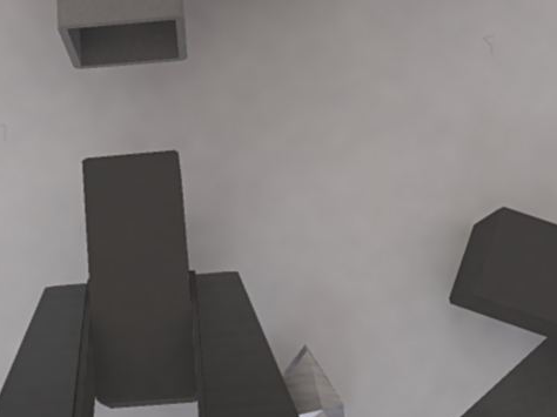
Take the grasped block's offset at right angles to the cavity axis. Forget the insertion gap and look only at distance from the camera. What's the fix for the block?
Move it toward the camera.
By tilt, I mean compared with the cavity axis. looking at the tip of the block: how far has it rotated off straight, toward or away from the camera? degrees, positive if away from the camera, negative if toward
+4°
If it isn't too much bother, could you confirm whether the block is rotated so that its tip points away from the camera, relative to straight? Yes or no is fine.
Yes
